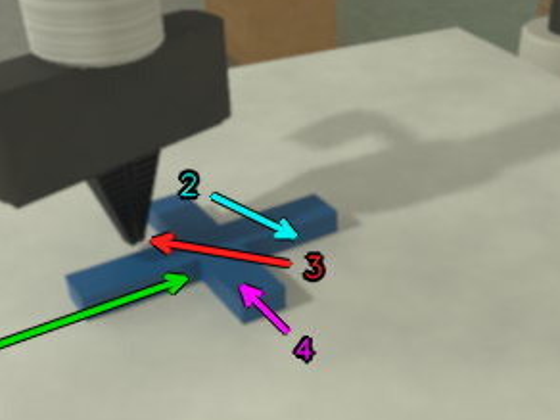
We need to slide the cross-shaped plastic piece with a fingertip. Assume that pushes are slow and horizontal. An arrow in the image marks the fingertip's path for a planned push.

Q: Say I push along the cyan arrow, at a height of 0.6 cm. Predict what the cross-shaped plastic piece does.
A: It slides, and turns clockwise by about 20° (seen from above).
